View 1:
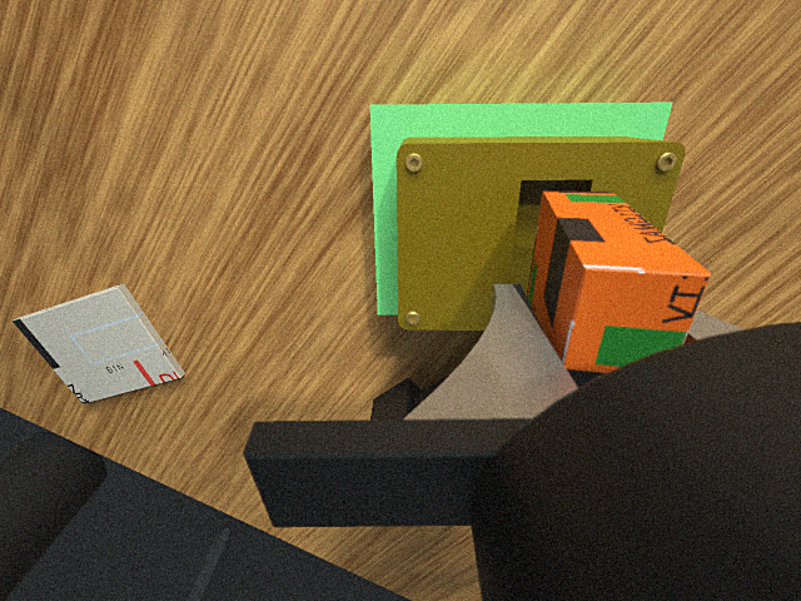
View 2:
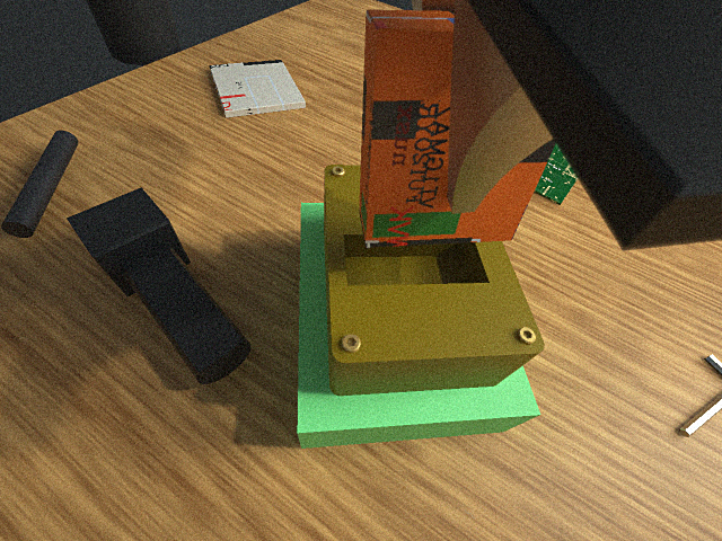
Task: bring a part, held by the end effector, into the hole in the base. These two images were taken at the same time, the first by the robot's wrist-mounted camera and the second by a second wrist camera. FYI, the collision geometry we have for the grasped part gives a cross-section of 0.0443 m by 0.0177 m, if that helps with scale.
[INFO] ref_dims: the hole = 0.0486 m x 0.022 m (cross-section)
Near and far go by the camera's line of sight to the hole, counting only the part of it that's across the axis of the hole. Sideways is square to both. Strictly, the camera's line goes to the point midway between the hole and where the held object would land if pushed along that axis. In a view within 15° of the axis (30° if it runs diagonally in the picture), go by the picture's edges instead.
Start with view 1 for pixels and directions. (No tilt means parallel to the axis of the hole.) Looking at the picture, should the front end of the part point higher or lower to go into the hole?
lower
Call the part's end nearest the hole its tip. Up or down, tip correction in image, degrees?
Down 3°
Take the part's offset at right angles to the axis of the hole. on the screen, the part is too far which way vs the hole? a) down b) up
b
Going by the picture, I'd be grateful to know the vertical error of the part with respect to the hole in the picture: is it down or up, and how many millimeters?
Up, 2 mm
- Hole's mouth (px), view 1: (544,254)
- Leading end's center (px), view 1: (562,266)
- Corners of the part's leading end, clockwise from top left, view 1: (542,190), (612,191), (578,331), (521,326)
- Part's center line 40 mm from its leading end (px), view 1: (594,342)
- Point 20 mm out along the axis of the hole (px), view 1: (565,277)
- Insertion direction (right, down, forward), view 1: [0.04, -0.44, 0.90]
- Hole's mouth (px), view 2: (414,257)
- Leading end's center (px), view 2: (432,225)
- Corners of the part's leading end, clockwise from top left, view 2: (358,211), (489,206), (511,241), (365,248)
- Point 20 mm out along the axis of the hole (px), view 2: (429,217)
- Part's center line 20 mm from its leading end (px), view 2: (445,167)
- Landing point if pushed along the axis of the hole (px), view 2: (420,257)
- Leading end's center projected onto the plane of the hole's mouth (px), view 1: (545,248)
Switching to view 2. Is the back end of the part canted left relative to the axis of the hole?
Yes
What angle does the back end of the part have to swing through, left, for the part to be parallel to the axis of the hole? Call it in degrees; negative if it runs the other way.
-7
